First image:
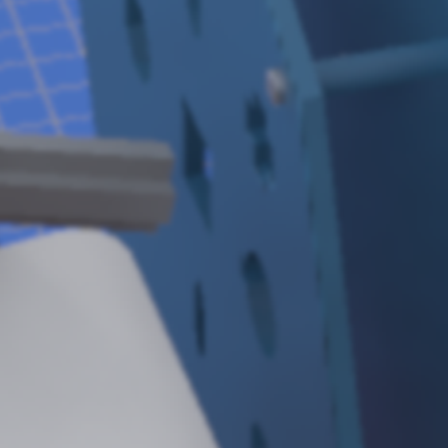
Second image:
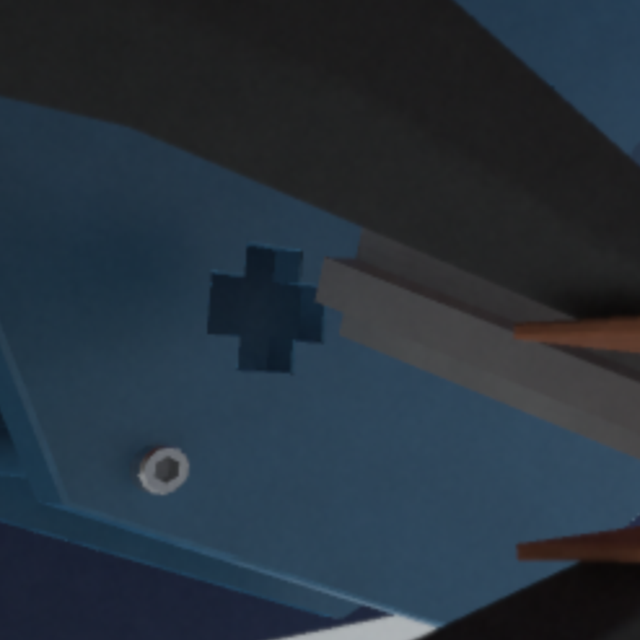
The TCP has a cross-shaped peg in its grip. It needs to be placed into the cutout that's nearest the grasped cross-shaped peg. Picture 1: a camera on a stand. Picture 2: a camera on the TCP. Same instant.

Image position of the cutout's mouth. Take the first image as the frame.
(259, 140)
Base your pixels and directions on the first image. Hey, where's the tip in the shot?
(161, 188)
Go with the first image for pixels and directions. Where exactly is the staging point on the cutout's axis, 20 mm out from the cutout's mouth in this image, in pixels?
(121, 164)
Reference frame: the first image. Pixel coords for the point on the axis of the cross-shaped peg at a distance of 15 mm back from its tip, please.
(59, 181)
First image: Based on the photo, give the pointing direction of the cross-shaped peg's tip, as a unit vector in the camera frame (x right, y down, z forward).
[0.91, 0.07, 0.41]
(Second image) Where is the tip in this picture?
(369, 280)
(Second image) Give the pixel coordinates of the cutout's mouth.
(271, 308)
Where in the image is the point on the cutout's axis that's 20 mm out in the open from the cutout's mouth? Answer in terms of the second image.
(424, 320)
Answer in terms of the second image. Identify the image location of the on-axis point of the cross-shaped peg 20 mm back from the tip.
(526, 343)
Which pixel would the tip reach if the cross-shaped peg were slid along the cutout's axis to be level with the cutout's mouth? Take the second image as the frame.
(255, 273)
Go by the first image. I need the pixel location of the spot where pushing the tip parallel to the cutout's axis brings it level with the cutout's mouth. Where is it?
(263, 169)
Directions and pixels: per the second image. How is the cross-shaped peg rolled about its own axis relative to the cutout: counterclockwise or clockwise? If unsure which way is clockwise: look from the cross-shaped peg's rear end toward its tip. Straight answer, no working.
counterclockwise
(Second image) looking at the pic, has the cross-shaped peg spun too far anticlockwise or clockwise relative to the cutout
anticlockwise
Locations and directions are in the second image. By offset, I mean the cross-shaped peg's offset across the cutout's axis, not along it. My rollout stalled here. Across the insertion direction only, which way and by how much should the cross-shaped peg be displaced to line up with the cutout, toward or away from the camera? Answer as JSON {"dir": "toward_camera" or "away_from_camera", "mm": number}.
{"dir": "away_from_camera", "mm": 2}
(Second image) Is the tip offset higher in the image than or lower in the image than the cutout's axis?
higher
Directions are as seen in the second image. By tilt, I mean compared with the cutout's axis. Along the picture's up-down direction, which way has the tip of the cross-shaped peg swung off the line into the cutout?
Upward
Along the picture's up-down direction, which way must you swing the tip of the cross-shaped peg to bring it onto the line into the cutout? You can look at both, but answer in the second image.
Downward
